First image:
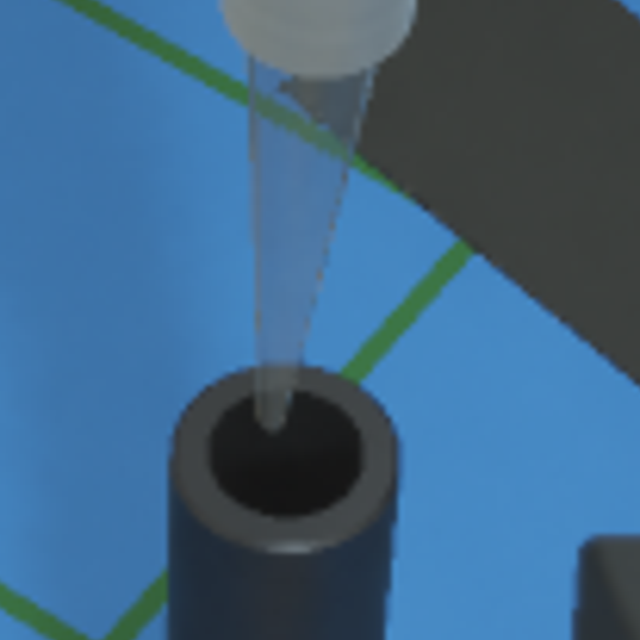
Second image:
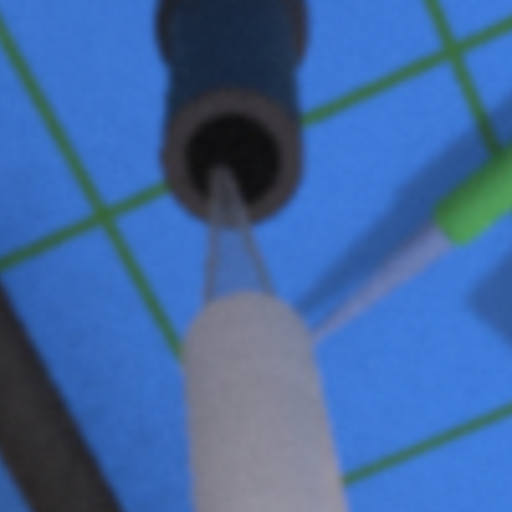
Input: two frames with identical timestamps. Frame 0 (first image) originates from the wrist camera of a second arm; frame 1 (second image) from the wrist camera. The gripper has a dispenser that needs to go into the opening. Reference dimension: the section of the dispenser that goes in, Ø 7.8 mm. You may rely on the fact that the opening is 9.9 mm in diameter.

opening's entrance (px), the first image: [285, 452]
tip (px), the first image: [272, 421]
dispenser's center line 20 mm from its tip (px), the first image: [292, 235]
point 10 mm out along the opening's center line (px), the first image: [291, 358]
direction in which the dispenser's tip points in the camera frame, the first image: [-0.01, 0.51, 0.86]
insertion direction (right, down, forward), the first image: [0.02, 0.55, 0.83]
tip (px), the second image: [221, 173]
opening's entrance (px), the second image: [232, 161]
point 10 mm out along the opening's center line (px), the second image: [232, 197]
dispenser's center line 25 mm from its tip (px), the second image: [235, 271]
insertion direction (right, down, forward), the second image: [-0.04, -0.56, 0.83]
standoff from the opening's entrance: 2.3 mm
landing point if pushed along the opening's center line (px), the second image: [221, 165]
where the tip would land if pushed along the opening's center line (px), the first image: [270, 442]

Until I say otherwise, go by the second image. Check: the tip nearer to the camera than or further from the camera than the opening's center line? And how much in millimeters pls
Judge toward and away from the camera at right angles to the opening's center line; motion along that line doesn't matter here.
0.5 mm further

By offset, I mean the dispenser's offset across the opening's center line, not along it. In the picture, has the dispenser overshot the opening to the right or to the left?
It has overshot to the left.

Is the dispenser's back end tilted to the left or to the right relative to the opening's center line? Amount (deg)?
3° right

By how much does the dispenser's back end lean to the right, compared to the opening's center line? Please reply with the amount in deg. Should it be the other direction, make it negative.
3

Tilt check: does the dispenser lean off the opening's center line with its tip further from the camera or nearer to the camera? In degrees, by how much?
0°
